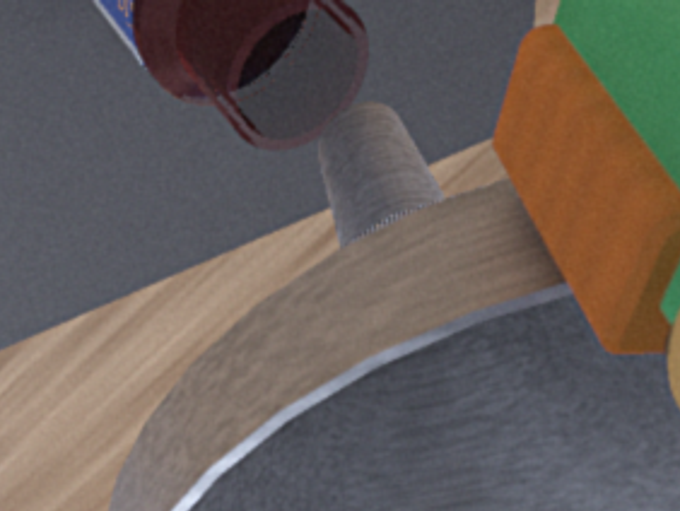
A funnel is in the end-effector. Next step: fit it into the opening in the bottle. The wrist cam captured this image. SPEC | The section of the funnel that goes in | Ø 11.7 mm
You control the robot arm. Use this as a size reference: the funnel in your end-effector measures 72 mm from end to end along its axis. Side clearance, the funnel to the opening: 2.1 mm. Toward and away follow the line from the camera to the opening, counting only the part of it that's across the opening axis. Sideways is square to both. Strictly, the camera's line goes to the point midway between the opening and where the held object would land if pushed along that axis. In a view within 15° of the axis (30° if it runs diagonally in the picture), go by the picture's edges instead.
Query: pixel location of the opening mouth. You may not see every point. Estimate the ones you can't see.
(297, 77)
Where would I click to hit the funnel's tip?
(359, 142)
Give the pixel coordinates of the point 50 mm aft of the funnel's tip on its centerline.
(476, 438)
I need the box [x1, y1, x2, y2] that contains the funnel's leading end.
[317, 101, 402, 180]
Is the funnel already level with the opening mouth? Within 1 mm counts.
No
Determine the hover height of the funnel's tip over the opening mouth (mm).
17.2 mm
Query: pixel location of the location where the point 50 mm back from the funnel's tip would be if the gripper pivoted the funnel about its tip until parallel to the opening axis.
(628, 421)
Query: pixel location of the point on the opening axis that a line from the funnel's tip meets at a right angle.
(360, 143)
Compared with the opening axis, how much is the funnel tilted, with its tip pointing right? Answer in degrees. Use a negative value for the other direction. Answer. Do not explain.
10
